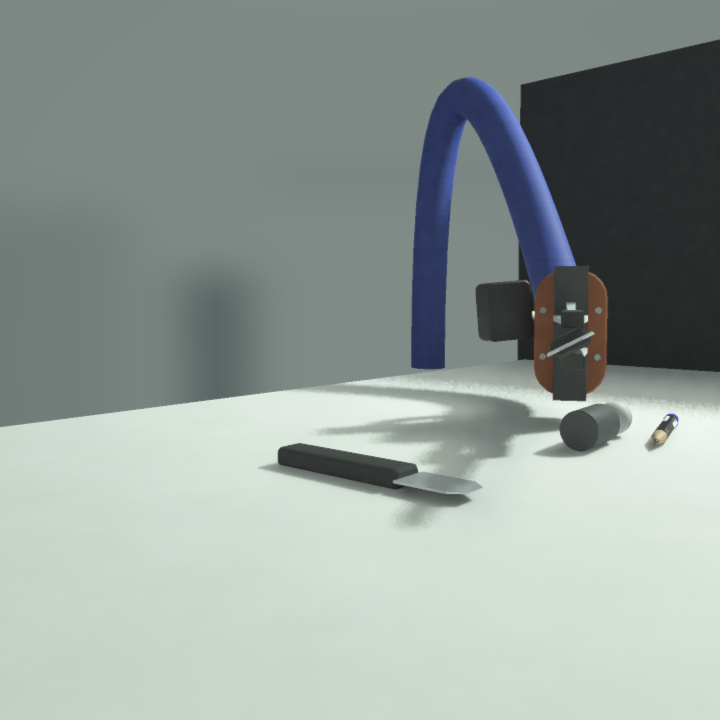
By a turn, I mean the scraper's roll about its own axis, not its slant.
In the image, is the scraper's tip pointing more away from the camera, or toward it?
toward

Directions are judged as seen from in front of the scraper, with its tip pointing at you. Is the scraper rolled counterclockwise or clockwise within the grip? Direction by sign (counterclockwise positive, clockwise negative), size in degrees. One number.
+27.9
